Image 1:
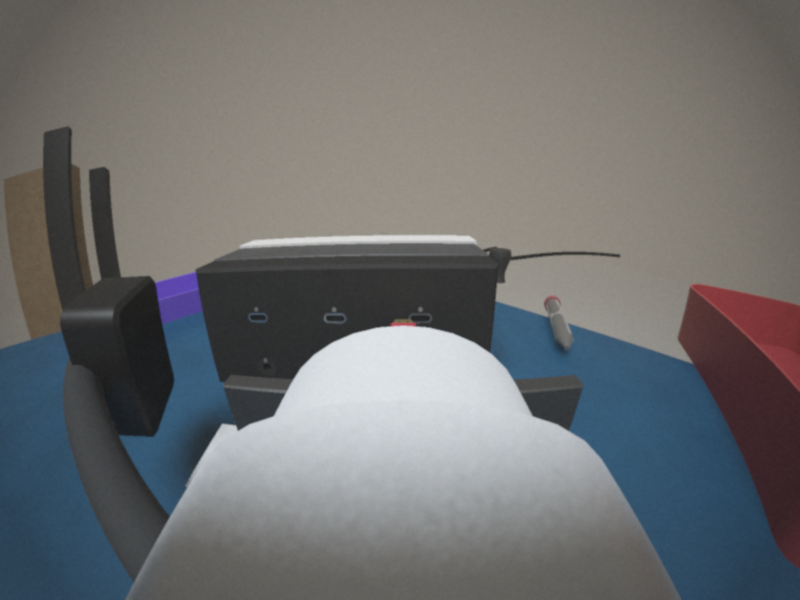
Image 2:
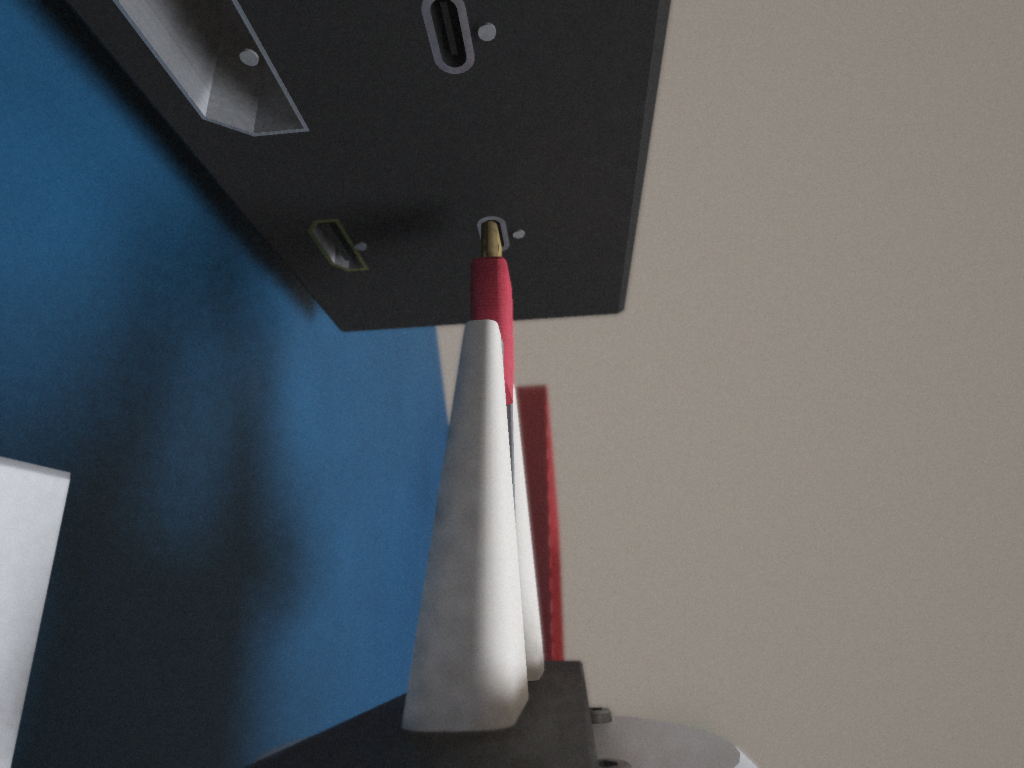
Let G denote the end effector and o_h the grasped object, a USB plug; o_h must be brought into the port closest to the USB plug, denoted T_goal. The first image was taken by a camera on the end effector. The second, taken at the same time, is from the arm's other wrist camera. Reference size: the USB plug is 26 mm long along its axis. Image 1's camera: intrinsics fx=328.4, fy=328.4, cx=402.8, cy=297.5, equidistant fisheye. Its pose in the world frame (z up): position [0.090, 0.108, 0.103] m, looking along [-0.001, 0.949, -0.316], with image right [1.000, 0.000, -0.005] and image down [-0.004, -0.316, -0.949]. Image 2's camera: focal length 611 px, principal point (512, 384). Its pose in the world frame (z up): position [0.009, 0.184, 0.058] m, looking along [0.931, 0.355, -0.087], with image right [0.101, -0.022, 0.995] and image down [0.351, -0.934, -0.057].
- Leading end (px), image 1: (403, 321)
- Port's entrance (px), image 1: (420, 318)
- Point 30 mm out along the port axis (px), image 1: (424, 348)
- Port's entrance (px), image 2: (493, 234)
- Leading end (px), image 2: (491, 235)
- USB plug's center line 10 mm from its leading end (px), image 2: (492, 291)
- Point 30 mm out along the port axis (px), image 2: (496, 400)
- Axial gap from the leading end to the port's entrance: 5.4 mm
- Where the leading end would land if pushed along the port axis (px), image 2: (491, 206)
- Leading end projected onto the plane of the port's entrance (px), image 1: (403, 317)

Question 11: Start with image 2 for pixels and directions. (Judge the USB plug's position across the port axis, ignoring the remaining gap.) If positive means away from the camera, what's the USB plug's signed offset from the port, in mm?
-7.7 mm

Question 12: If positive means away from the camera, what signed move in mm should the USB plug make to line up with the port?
+7.7 mm

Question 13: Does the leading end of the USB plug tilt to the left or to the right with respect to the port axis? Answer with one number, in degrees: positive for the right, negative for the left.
0

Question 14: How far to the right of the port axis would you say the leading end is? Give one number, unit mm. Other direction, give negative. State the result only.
-0.4

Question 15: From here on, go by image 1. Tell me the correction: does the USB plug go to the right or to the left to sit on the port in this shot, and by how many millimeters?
To the right, 7.6 millimeters

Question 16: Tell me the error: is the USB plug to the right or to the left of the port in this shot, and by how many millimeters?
To the left, 7.6 millimeters
